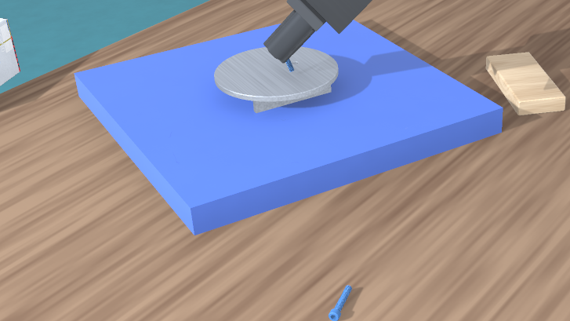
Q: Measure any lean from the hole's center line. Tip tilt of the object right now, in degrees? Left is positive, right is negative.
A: -19°

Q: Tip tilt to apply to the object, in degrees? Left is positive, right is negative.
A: +19°

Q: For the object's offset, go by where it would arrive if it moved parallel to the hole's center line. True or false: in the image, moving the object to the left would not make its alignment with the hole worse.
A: False

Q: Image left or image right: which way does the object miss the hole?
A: Image left

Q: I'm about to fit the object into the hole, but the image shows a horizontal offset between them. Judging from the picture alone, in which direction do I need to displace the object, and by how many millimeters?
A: Right, 2 mm.

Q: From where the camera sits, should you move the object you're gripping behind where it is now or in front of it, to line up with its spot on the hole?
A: Behind

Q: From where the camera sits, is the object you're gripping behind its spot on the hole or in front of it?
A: In front

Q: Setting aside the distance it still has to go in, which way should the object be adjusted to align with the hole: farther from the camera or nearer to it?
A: Farther
